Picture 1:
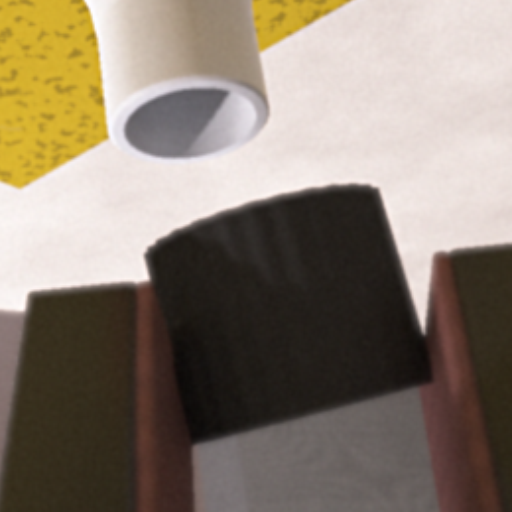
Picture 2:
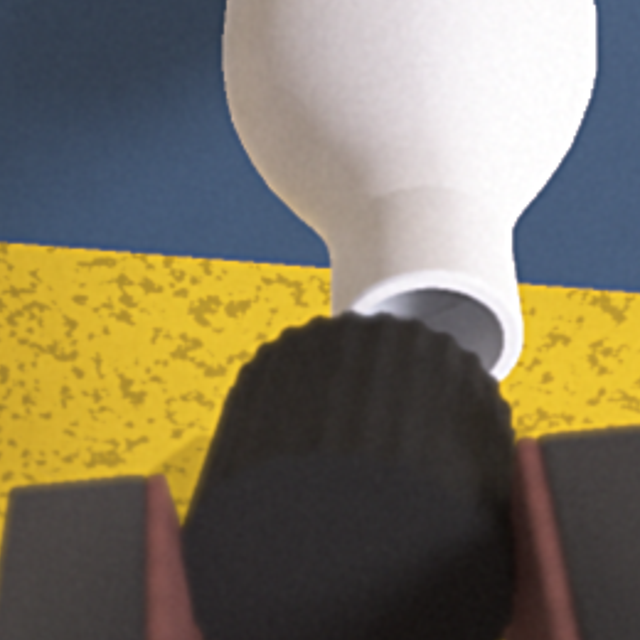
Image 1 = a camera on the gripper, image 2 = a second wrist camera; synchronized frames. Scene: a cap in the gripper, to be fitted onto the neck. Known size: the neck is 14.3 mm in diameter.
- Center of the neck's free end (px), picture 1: [189, 125]
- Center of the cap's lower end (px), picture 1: [261, 226]
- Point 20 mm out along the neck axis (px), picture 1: [221, 339]
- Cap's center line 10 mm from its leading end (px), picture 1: [293, 340]
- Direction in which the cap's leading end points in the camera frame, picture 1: [-0.25, -0.95, 0.19]
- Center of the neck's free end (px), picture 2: [426, 345]
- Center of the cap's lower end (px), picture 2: [365, 439]
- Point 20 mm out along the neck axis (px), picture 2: [441, 558]
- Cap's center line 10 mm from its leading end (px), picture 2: [350, 526]
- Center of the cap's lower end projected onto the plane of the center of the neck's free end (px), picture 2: [363, 338]
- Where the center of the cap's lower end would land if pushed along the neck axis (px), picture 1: [243, 122]
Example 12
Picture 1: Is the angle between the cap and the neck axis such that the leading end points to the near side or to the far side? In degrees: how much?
14° to the near side
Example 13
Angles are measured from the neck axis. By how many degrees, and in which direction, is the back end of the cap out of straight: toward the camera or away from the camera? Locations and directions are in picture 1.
14°, away from the camera
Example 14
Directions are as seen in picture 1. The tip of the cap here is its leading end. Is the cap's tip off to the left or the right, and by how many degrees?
The left, 6°
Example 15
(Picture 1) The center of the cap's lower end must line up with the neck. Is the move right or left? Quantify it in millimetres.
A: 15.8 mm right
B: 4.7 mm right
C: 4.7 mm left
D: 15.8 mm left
C
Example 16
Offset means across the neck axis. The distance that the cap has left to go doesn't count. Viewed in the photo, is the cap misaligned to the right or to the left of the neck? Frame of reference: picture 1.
Right
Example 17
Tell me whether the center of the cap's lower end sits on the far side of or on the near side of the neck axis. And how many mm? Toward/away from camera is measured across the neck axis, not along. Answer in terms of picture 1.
1.0 mm to the far side
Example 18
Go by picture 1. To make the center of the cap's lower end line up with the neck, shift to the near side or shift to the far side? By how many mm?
1.0 mm to the near side
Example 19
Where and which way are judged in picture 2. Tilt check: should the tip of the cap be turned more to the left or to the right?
left
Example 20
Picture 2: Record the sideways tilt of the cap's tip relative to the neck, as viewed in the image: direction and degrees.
Right, 6°
